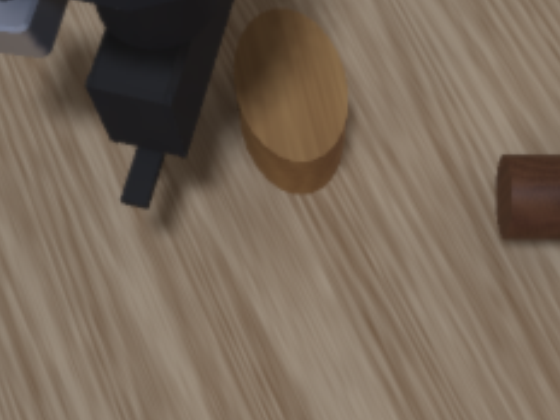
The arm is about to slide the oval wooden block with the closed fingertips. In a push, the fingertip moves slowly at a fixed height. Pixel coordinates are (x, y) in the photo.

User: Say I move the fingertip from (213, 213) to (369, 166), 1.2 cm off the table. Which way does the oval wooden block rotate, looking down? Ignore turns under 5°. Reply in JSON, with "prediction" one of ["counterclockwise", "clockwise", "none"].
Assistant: {"prediction": "counterclockwise"}
